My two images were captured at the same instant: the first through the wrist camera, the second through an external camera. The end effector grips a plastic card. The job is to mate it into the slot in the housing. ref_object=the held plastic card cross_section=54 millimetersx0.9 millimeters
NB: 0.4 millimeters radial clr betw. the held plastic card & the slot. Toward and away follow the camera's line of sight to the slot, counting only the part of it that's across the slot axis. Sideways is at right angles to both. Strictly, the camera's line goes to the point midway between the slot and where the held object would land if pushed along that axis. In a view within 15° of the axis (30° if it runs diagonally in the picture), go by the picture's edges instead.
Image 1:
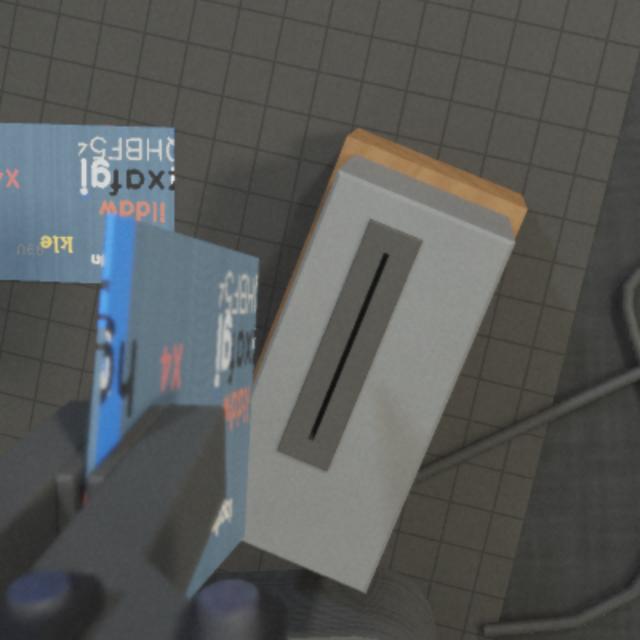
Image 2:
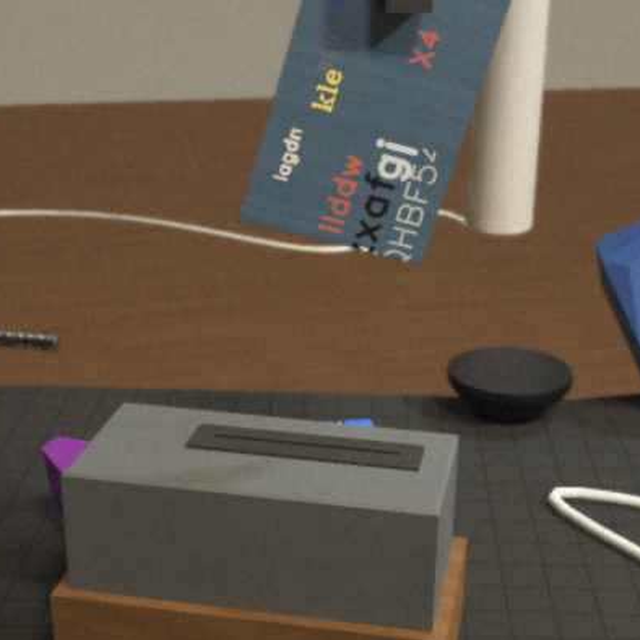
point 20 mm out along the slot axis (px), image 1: x=337, y=374

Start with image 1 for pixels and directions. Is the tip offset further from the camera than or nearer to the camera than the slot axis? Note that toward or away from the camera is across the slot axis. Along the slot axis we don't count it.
nearer
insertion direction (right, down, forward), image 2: [-0.03, 0.92, 0.40]
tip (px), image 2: x=331, y=242
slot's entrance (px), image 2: x=306, y=444
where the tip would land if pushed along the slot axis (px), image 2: x=328, y=424
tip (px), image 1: x=249, y=393
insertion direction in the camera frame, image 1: [0.07, -0.10, 0.99]

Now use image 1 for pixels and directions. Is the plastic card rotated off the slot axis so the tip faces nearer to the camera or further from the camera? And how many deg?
further, 15 deg

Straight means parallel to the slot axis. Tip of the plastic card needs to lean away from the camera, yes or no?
No
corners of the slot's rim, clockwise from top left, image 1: x=382, y=254, x=388, y=257, x=314, y=438, x=308, y=436
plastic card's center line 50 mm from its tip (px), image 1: x=181, y=422
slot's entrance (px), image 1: x=348, y=348
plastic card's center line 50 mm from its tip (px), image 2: x=385, y=70

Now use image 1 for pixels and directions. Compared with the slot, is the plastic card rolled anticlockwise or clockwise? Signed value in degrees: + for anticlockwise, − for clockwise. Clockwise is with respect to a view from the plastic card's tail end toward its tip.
21

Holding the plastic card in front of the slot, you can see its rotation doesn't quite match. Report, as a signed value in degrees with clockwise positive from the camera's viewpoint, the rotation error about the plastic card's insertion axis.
-21 degrees
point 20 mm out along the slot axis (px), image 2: x=306, y=381
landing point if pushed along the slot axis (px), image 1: x=300, y=313
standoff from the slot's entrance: 57 mm

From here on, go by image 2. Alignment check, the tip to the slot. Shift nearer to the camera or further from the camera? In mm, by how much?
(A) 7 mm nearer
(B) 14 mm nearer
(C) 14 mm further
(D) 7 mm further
B
